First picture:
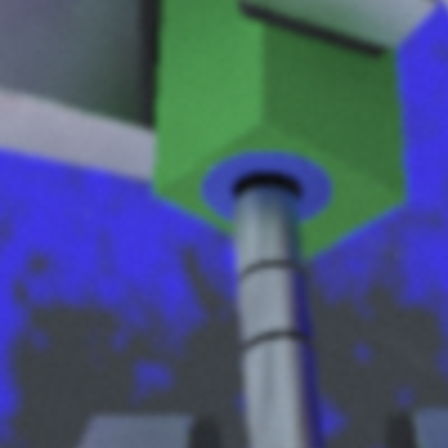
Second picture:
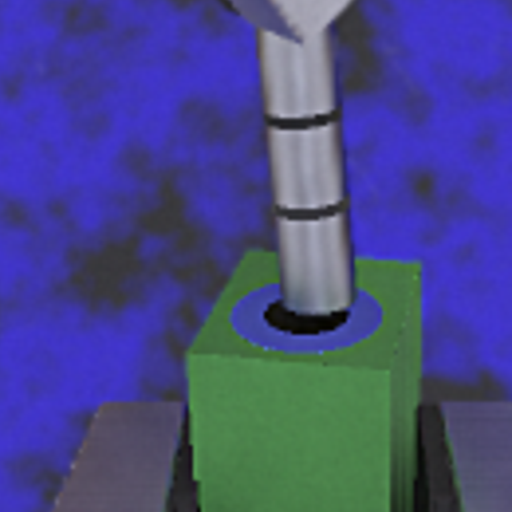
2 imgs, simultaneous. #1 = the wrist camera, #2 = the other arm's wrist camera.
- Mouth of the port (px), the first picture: (267, 190)
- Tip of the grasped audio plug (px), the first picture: (265, 200)
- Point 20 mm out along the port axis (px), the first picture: (266, 376)
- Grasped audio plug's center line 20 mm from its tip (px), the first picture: (282, 382)
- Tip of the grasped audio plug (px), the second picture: (320, 307)
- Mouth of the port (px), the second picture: (306, 314)
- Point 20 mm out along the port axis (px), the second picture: (301, 84)
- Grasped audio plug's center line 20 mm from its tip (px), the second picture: (299, 75)
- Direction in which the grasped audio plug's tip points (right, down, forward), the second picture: [0.09, 0.96, 0.28]
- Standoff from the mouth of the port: 0.3 mm
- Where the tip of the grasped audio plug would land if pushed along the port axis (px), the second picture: (320, 311)
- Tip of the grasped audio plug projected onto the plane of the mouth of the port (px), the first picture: (265, 197)

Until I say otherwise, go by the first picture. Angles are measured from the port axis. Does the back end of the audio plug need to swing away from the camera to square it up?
Yes

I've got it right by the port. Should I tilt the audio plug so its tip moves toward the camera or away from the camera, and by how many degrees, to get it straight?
Tip toward the camera, 2°

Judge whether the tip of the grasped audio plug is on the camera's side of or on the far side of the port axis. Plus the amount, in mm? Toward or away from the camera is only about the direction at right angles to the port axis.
Far side, 1.2 mm

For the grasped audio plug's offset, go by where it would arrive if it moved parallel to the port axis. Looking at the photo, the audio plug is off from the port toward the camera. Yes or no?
No

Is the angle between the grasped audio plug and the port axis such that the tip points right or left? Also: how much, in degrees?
Left, 5°

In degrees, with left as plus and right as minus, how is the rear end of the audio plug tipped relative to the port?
-5°
